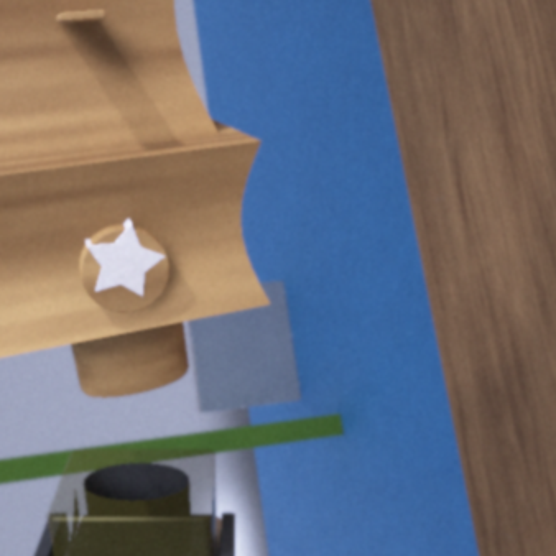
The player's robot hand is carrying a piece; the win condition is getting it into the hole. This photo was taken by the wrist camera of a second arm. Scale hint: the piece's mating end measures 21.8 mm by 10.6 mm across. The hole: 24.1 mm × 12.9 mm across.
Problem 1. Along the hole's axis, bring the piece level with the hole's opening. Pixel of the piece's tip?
(146, 495)
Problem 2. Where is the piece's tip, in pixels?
(136, 380)
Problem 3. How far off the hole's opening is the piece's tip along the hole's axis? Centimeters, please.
2.9 cm
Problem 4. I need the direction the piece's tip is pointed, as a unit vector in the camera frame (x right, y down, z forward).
[0.07, 0.90, 0.44]
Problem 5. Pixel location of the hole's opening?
(136, 480)
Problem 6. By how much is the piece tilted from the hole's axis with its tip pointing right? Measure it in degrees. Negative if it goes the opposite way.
+4
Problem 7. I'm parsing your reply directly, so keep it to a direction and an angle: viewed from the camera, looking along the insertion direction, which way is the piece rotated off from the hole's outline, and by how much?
counterclockwise 17°
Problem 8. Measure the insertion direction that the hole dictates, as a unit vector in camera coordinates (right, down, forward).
[0.00, 0.90, 0.43]
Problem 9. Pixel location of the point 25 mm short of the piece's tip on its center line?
(116, 263)
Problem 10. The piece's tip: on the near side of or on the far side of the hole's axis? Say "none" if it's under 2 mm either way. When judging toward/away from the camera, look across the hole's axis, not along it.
Near side
